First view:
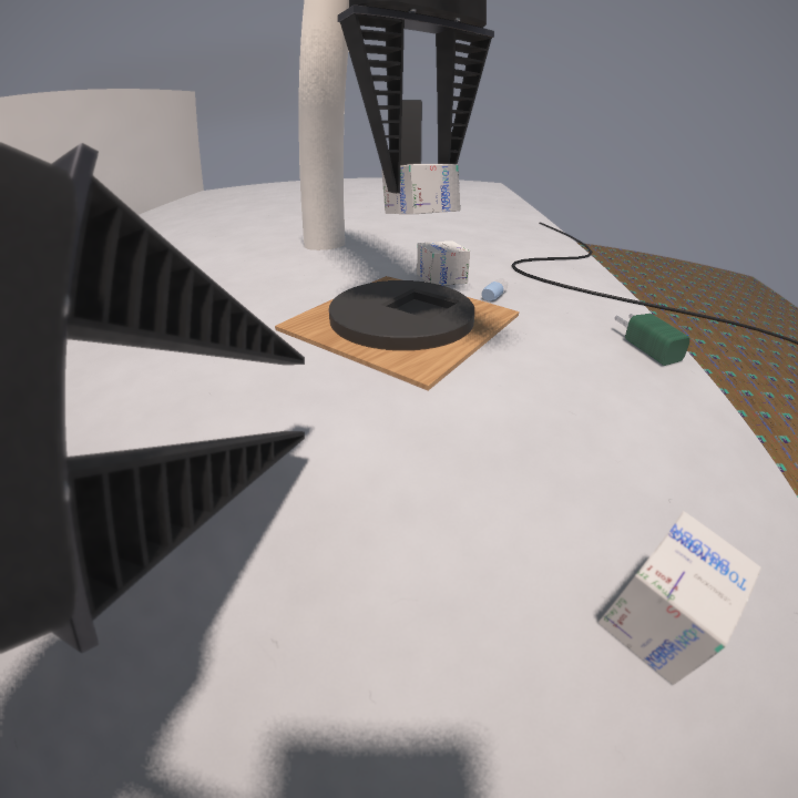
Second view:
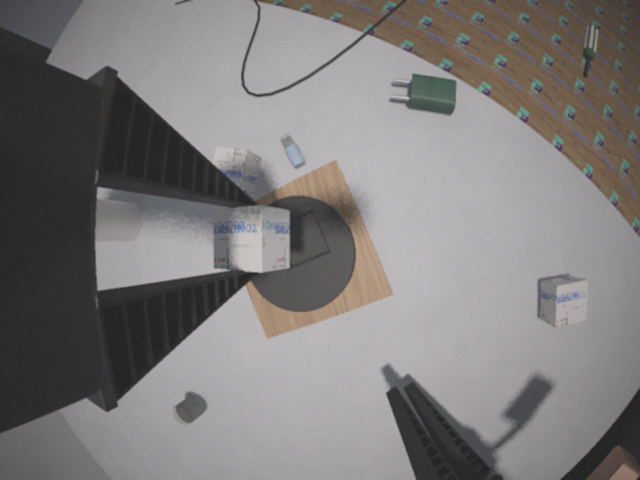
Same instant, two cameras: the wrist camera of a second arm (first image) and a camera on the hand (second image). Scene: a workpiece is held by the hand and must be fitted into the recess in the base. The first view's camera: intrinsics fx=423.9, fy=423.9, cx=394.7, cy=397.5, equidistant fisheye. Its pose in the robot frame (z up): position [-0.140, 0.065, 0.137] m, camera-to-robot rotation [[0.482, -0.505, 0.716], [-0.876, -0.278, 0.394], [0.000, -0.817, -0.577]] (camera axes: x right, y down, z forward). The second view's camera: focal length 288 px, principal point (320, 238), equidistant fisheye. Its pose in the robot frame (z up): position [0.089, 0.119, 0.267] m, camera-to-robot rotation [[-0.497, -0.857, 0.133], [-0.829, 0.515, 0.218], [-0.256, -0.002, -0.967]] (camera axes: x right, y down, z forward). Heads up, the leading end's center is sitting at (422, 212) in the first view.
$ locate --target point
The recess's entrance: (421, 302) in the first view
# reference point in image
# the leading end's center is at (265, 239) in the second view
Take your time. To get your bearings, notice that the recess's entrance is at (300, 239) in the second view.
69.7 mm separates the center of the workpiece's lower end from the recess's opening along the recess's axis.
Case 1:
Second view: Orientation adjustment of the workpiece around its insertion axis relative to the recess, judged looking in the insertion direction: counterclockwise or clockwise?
counterclockwise

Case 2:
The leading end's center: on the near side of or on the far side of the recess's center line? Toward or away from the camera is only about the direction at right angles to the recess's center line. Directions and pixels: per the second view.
Far side

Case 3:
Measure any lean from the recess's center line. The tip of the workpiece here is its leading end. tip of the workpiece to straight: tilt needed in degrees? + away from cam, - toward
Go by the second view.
+8°

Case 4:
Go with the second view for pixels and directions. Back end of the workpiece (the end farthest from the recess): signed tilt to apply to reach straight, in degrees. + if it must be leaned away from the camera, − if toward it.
-8°
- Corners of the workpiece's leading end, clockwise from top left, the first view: (386, 213), (429, 210), (459, 211), (414, 214)
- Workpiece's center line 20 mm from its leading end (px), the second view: (248, 238)
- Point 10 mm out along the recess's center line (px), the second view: (296, 239)
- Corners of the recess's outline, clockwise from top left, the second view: (274, 228), (311, 210), (328, 251), (289, 267)
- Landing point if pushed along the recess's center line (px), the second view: (298, 239)
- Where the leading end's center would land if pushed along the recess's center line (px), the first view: (419, 301)

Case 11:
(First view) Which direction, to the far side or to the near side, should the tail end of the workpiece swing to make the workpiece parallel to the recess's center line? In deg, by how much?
7 deg to the near side

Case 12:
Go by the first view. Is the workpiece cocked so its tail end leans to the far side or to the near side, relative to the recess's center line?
Far side

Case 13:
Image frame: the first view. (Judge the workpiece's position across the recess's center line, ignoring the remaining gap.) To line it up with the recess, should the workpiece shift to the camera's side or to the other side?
the camera's side

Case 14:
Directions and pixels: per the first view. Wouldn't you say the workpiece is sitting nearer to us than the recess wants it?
No
